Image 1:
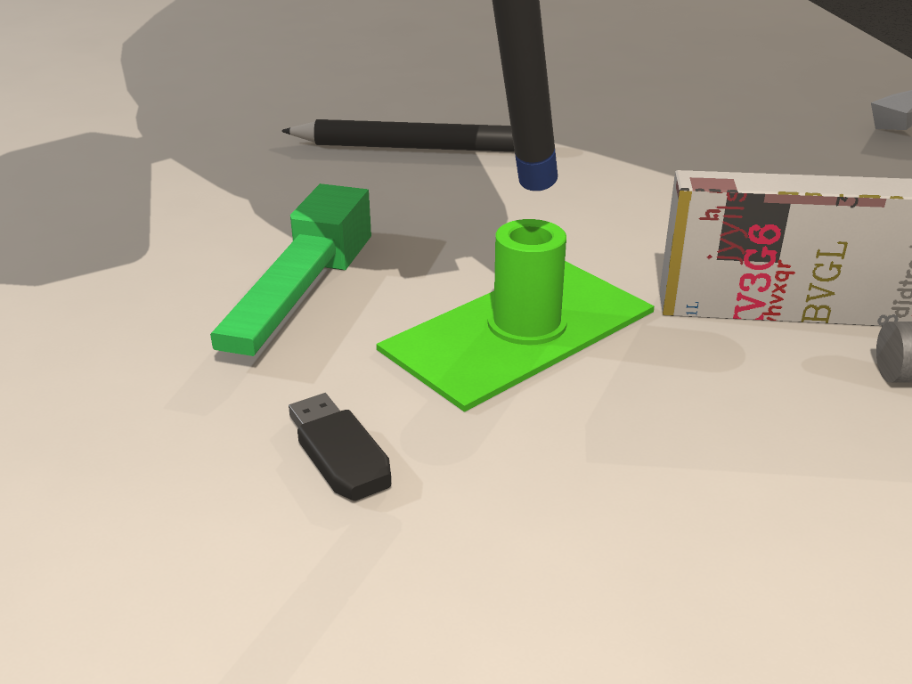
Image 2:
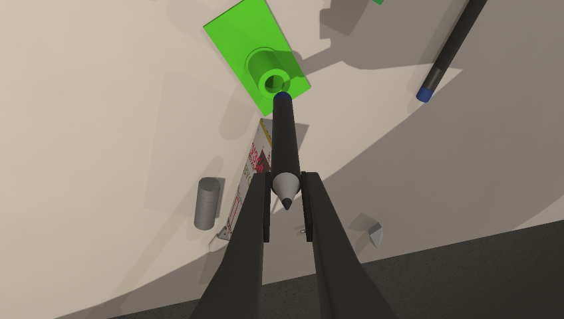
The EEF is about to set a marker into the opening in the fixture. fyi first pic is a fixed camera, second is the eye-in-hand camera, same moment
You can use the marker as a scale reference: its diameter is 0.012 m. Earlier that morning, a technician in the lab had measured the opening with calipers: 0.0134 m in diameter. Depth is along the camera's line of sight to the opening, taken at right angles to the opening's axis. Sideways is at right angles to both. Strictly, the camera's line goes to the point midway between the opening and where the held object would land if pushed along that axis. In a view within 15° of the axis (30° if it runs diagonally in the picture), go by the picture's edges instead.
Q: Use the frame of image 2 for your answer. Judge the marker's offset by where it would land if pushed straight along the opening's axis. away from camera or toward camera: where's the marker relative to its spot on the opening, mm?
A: away from camera, 1 mm

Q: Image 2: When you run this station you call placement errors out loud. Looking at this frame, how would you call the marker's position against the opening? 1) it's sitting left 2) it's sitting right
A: 1

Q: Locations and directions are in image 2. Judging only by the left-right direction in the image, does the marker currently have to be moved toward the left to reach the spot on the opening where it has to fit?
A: No

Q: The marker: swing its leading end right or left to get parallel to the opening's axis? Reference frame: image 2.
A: Left

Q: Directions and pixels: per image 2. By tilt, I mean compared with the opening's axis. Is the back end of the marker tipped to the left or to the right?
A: left

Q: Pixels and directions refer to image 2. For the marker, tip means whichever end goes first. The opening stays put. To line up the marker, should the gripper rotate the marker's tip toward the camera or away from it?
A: Rotate the tip 19° toward the camera.

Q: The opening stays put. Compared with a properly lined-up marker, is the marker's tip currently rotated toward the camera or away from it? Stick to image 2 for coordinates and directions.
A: The tip is rotated 19° away from the camera.

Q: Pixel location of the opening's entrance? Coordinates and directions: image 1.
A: x=531, y=234

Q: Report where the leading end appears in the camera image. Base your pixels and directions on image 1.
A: x=538, y=179

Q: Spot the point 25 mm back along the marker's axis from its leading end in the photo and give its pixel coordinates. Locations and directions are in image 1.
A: x=530, y=115

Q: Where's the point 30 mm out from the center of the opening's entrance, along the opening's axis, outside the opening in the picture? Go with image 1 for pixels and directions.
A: x=535, y=144

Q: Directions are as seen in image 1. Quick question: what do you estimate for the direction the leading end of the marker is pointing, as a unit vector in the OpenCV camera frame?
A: [0.16, 0.61, 0.78]

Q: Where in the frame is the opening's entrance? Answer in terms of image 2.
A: x=274, y=84

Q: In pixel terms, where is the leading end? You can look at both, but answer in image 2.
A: x=282, y=100

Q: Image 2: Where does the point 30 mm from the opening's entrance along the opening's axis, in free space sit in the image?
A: x=288, y=106

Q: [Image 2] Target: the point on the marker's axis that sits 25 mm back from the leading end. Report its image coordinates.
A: x=283, y=112

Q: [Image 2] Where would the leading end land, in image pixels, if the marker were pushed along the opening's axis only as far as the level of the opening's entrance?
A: x=274, y=86

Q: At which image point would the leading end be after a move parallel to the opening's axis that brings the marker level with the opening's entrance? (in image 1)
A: x=535, y=233

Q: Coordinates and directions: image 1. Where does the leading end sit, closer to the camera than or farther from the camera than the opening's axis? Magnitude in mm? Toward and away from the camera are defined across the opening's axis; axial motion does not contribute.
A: 0 mm

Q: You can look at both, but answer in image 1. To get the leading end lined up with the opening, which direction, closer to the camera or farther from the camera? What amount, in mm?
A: 0 mm
